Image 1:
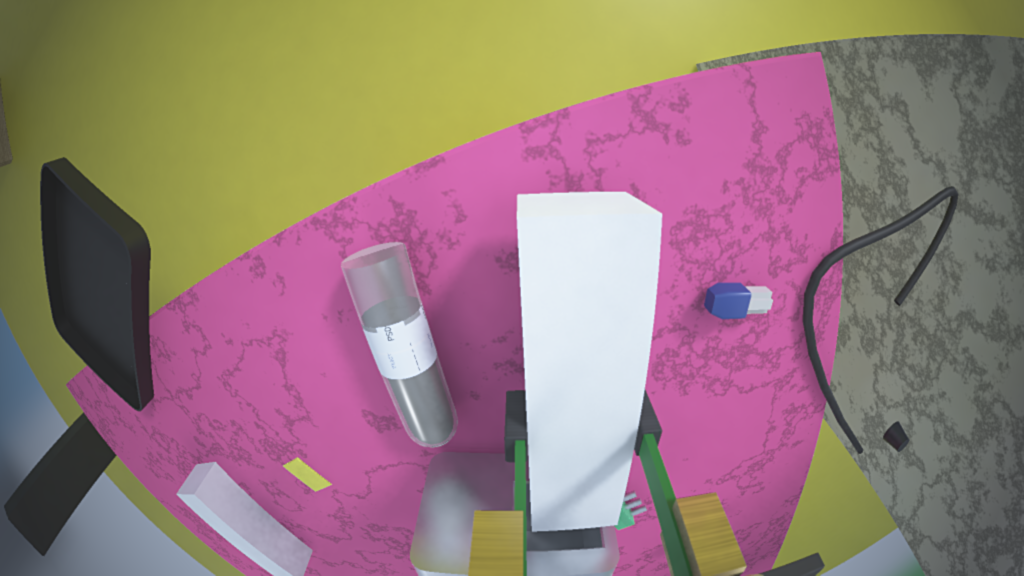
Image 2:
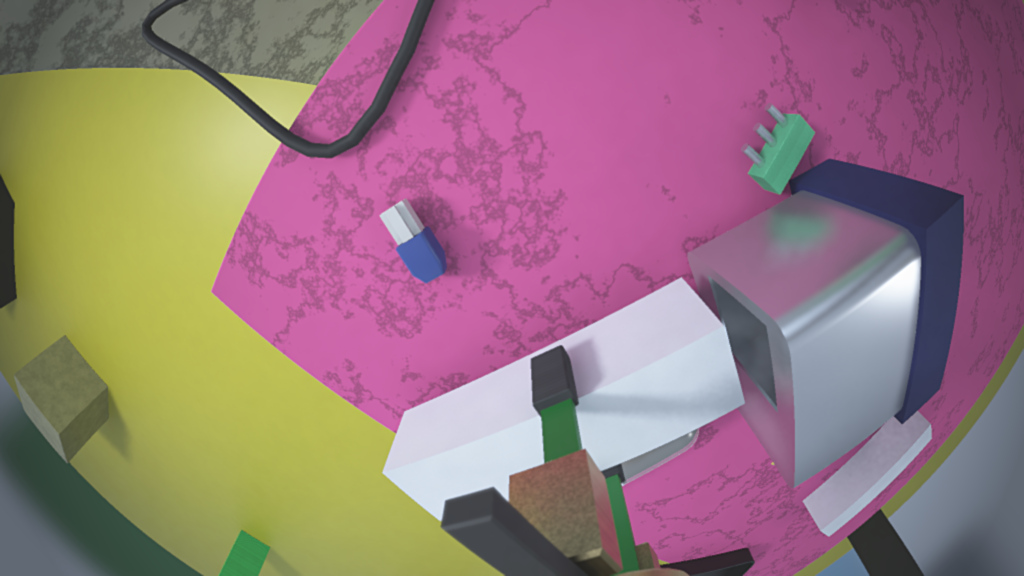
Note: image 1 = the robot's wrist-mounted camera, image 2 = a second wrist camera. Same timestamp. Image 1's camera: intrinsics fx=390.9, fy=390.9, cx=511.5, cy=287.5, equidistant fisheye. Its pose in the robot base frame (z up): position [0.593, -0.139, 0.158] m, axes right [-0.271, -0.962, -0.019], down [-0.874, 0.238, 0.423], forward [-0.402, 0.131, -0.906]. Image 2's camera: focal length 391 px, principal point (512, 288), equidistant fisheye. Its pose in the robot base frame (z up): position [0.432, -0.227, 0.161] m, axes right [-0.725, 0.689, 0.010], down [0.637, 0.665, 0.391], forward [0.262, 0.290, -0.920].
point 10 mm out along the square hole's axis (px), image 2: (723, 354)

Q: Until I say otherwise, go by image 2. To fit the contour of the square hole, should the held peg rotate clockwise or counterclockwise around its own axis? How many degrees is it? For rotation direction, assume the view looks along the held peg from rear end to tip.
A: 0 degrees
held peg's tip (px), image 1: (571, 496)
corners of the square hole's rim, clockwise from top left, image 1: (515, 482), (592, 480), (603, 546), (513, 549)

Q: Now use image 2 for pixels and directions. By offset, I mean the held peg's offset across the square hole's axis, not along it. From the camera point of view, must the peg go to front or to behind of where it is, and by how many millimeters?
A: To behind, 2 mm
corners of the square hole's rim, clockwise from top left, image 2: (709, 277), (765, 326), (776, 409), (729, 352)
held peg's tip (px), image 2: (714, 338)
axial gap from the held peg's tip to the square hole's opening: 11 mm

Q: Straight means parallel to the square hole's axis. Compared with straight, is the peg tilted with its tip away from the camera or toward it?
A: It's tilted with its tip toward the camera.

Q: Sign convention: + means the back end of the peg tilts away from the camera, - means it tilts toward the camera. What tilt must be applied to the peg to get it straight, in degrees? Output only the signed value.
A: -3
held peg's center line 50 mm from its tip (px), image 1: (575, 426)
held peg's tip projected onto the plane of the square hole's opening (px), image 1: (569, 508)
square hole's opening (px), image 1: (556, 513)
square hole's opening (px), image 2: (744, 342)
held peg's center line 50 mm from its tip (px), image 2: (602, 395)
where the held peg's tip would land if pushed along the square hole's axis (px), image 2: (737, 325)
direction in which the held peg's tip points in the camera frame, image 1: [0.06, 0.92, 0.38]
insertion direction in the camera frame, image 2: [0.88, -0.45, -0.18]
